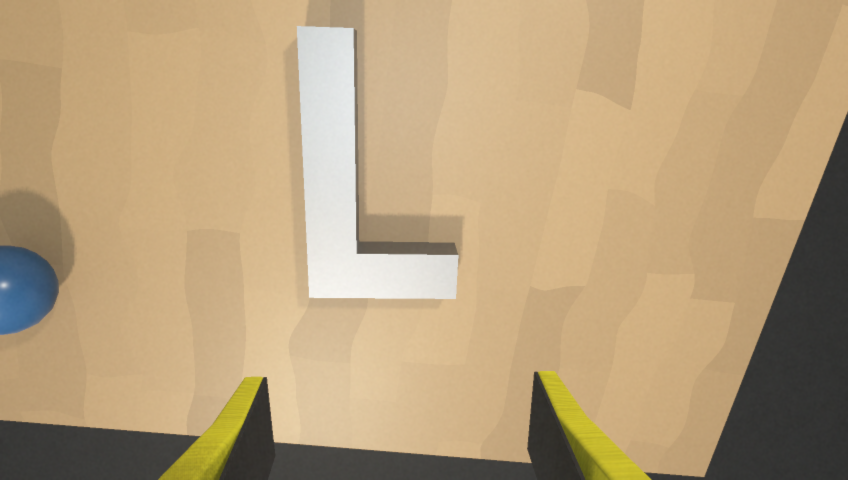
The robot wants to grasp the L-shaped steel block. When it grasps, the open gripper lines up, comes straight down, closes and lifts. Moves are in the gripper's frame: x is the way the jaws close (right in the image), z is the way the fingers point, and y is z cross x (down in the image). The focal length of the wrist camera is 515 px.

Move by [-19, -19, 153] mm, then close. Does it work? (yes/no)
yes

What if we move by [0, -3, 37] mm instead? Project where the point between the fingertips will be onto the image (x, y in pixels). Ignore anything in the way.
[401, 327]

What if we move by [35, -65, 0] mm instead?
[571, 141]
